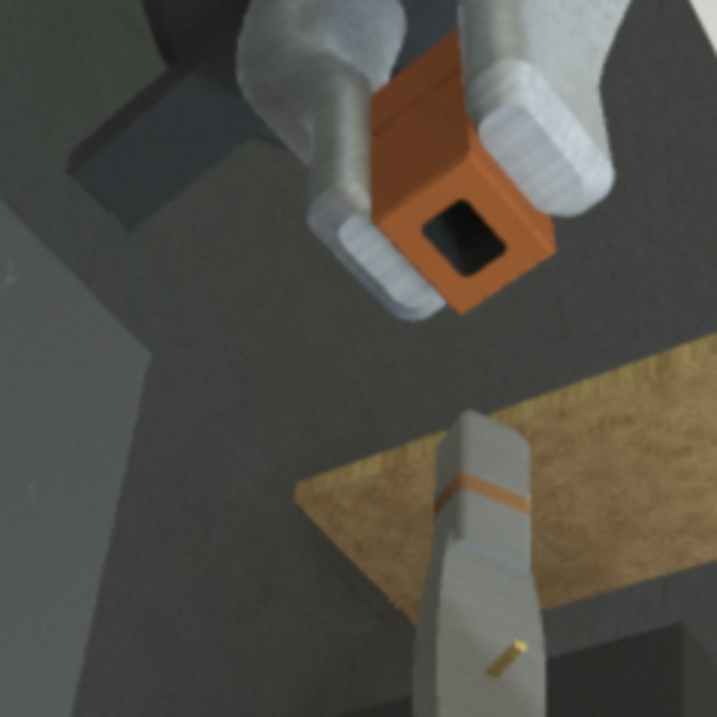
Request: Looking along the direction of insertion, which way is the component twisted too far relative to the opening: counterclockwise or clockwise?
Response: counterclockwise
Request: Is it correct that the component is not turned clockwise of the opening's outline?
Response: Yes
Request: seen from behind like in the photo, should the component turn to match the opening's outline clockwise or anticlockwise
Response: clockwise
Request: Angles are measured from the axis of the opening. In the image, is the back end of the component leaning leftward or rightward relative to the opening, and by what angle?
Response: Leftward, 3°
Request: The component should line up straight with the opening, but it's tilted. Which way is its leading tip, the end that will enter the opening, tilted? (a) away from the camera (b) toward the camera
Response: b
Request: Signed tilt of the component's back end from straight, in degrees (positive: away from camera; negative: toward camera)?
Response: +4°
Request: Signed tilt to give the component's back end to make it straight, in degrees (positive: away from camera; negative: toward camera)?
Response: -4°
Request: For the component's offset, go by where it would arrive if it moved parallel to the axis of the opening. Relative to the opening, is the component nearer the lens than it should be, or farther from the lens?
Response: Farther
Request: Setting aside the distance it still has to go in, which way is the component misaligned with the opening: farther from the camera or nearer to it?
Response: Farther
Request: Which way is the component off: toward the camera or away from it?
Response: Away from the camera, 6.5 mm.
